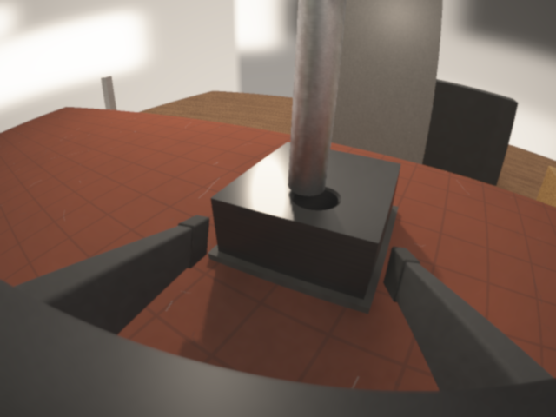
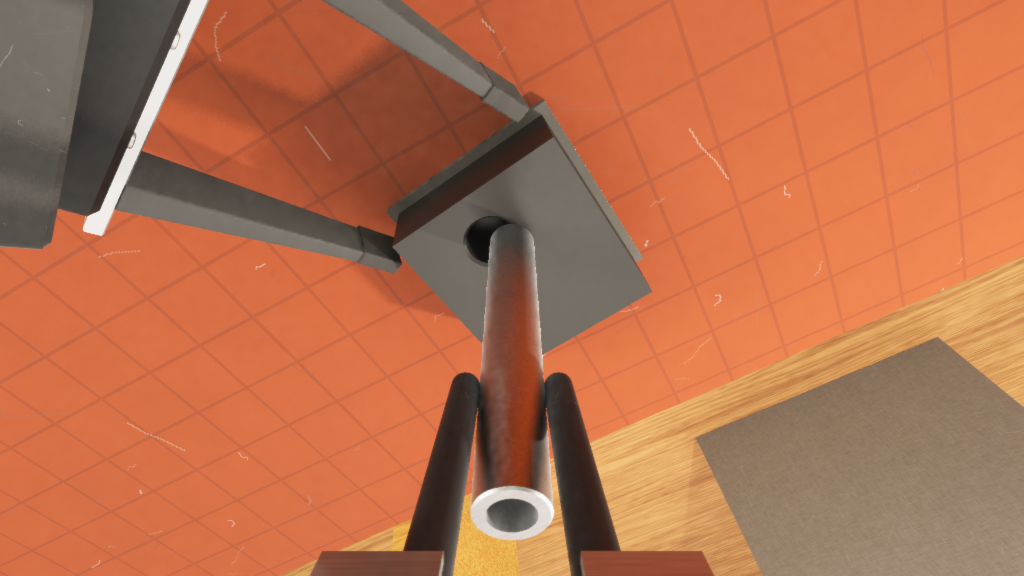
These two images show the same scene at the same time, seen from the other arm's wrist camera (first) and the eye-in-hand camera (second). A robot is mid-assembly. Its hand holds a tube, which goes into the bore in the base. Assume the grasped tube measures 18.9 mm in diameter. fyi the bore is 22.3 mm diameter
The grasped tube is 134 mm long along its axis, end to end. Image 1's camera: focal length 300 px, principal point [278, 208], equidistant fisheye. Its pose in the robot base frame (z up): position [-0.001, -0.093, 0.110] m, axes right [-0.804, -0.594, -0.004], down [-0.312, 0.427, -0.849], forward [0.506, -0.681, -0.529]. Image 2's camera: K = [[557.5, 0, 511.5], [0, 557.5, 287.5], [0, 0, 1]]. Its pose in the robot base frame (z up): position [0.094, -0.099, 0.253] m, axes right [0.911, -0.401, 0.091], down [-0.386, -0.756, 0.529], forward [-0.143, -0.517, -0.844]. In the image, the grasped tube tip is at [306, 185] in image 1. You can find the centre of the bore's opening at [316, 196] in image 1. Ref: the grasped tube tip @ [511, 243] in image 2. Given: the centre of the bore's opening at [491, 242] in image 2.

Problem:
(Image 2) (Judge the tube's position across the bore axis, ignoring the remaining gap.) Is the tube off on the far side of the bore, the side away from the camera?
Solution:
Yes

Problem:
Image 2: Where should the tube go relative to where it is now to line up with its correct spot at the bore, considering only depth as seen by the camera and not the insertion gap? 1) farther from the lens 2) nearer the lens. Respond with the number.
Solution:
2

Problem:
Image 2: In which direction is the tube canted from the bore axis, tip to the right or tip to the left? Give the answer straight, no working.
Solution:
right

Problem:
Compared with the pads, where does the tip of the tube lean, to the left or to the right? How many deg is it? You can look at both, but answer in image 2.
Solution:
0°

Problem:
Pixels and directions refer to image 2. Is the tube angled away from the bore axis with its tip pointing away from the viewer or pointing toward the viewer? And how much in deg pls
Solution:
1° away

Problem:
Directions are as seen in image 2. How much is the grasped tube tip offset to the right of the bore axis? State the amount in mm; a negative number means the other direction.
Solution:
8.4

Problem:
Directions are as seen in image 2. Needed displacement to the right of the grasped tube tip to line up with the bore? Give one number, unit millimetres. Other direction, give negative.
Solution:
-8.4

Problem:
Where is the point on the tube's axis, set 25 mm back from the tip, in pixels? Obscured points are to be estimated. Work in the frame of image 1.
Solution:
[311, 139]

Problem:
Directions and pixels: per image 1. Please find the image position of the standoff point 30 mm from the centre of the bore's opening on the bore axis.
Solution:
[319, 138]

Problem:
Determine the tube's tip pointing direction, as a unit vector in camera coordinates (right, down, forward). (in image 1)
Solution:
[-0.04, 0.80, 0.60]

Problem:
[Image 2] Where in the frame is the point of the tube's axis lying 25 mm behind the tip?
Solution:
[511, 273]

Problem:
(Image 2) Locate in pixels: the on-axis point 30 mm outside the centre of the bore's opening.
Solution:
[496, 277]

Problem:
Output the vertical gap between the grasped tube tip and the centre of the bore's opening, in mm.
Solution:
2.4

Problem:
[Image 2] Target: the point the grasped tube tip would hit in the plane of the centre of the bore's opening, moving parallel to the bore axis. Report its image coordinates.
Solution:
[511, 241]

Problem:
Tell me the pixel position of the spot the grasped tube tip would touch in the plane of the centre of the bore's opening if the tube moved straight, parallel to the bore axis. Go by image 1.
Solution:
[306, 189]

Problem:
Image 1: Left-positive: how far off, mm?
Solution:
5.1 mm

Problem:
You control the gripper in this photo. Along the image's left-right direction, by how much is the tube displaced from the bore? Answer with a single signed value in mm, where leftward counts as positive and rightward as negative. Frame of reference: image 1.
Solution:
+5.1 mm
